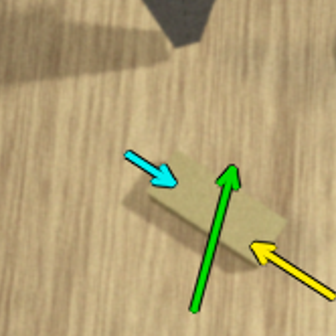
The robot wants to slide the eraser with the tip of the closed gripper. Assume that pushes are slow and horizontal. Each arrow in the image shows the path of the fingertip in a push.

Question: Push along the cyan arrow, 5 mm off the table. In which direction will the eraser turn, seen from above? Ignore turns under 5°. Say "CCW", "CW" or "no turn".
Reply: no turn
